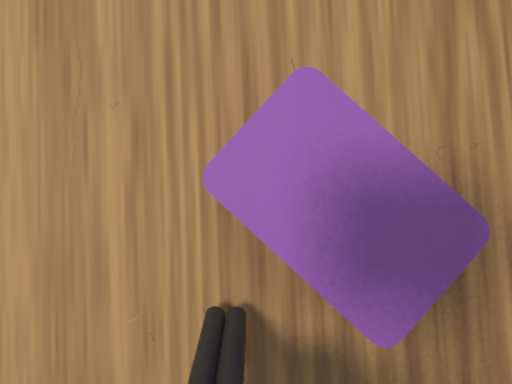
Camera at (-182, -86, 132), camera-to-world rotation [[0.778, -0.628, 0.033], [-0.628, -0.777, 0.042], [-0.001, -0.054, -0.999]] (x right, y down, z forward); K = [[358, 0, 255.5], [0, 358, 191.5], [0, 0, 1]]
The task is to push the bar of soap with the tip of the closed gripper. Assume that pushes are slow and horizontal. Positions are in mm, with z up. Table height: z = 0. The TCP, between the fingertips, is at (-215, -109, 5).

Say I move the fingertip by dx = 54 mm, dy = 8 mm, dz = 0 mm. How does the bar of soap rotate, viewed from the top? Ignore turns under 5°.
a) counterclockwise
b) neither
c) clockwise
b
